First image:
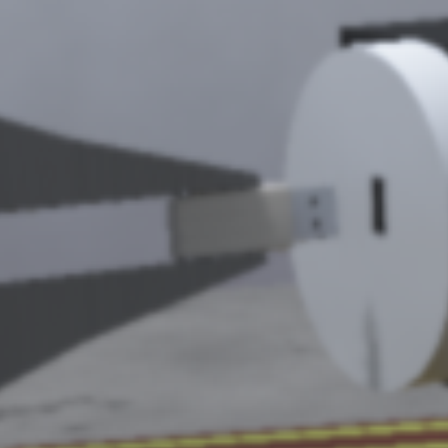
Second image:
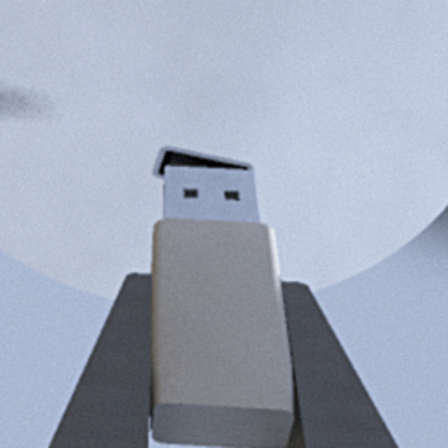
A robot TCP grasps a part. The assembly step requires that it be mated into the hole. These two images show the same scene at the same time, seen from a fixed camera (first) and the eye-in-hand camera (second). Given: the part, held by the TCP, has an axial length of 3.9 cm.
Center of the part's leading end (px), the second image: [208, 179]
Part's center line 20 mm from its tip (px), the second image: [213, 287]
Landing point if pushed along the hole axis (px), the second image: [207, 138]
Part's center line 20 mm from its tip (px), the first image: [254, 219]
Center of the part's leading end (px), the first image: [333, 210]

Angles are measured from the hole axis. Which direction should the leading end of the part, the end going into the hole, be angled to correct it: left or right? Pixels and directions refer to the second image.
right

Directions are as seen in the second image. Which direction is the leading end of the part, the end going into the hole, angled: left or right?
left

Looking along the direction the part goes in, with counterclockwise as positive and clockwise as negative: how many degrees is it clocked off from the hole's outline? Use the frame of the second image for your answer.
11°

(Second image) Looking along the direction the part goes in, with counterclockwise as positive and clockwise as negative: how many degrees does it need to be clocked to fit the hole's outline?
-11°
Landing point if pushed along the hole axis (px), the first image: [365, 206]

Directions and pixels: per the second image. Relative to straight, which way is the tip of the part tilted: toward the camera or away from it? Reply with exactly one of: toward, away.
away

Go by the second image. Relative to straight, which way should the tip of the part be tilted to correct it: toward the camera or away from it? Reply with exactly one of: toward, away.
toward
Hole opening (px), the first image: [378, 205]
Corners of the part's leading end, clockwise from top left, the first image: [327, 185], [335, 184], [340, 236], [332, 237]

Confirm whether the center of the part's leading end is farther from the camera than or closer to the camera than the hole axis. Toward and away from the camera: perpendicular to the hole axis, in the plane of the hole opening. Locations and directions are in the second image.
Closer

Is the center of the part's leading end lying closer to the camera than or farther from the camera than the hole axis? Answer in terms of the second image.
Closer

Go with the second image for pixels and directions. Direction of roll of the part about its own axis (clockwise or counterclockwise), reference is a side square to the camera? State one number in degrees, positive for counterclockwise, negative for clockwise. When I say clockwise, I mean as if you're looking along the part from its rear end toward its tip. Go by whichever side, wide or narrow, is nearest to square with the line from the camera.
-8
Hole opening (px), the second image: [202, 170]
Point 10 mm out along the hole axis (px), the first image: [341, 210]
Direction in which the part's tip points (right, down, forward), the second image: [0.07, -0.64, 0.77]
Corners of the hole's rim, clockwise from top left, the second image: [165, 149], [249, 167], [238, 191], [156, 174]

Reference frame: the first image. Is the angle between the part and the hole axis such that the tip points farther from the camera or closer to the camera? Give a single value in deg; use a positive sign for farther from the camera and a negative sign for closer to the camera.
-4

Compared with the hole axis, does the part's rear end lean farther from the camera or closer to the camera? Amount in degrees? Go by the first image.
4 degrees farther
